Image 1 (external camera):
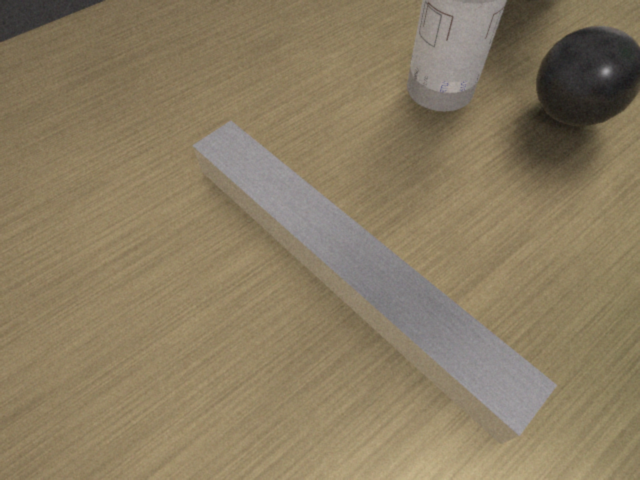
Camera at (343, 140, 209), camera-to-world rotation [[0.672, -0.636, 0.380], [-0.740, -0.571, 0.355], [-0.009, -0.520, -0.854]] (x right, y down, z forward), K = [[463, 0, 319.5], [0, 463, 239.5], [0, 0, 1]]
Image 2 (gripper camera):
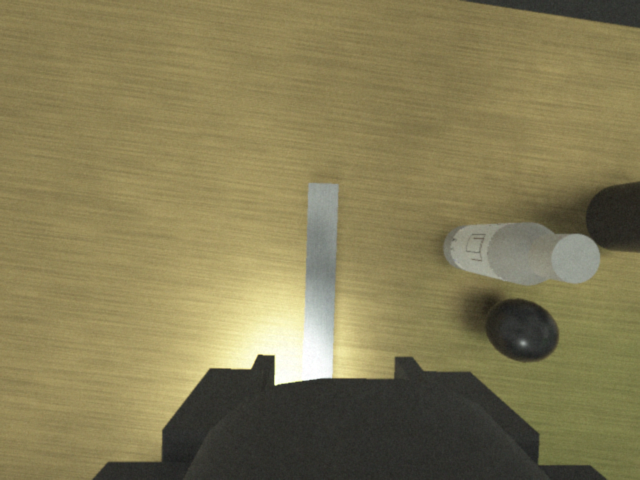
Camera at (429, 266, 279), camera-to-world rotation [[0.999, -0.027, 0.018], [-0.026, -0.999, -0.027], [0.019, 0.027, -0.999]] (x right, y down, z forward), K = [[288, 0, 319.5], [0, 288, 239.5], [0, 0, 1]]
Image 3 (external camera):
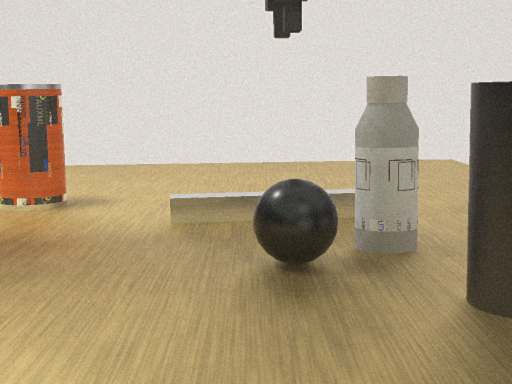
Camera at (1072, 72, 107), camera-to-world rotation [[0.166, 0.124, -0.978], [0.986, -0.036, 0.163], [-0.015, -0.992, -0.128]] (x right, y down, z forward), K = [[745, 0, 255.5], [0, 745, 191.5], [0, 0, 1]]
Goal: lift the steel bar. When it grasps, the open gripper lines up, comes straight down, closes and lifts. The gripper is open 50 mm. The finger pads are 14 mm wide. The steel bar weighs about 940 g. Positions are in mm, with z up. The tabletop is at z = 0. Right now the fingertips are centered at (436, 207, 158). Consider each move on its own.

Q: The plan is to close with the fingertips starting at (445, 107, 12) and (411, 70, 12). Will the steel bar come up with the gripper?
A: No

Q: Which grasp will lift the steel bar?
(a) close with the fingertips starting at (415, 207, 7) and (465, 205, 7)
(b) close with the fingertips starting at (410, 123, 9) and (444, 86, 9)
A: (a)

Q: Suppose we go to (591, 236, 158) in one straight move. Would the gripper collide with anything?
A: No

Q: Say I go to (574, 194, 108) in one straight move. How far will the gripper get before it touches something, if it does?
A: All the way

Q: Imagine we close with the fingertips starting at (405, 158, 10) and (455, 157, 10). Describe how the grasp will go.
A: It swings in the fingers, since they grip too far from its center of mass.
